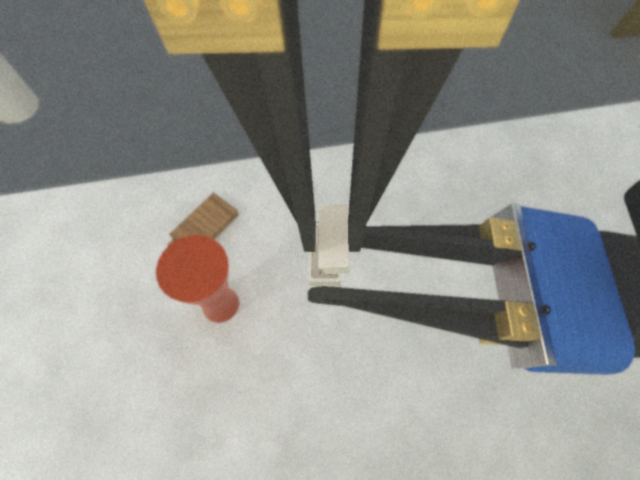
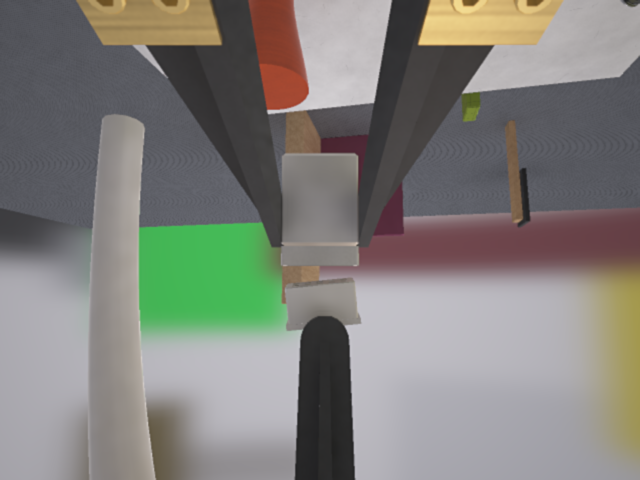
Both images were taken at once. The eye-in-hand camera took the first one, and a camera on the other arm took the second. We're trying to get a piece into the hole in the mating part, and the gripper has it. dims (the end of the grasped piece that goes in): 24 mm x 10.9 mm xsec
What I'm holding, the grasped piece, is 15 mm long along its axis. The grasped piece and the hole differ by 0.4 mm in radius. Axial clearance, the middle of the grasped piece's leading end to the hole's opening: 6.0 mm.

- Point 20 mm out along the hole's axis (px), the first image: [323, 232]
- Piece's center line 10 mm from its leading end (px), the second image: [322, 310]
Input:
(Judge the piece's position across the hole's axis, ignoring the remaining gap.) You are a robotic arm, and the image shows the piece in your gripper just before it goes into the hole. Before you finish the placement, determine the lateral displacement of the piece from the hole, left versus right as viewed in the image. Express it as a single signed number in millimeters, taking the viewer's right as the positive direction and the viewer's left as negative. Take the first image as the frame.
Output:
+5.1 mm
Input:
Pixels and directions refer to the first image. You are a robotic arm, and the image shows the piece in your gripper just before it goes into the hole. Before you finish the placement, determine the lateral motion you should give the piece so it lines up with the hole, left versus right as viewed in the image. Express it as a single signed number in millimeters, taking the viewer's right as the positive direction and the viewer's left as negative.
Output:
-5.1 mm
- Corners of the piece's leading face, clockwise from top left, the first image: [323, 219], [349, 218], [350, 273], [324, 274]
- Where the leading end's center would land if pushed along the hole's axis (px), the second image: [319, 265]
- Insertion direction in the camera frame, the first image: [0.03, 0.40, 0.92]
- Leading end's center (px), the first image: [336, 245]
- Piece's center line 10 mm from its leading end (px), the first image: [334, 238]
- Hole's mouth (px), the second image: [320, 265]
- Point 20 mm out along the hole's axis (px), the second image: [320, 320]
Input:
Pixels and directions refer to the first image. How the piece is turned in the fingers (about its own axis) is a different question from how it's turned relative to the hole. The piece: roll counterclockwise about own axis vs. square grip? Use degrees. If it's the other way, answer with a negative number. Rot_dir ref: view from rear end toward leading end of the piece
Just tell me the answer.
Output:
0
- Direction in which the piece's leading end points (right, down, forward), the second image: [-0.10, -0.99, -0.03]
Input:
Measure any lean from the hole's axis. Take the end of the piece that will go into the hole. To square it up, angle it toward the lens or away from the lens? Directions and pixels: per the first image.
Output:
Toward the lens
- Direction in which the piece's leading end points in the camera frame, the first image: [0.14, 0.30, 0.94]
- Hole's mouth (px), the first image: [324, 251]
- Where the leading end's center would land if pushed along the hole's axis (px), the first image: [336, 251]
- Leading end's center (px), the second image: [319, 282]
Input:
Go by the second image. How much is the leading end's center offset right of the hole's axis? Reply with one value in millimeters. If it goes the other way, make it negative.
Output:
-0.1
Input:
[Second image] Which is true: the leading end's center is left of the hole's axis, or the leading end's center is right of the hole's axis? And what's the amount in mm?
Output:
Left, 0.1 mm
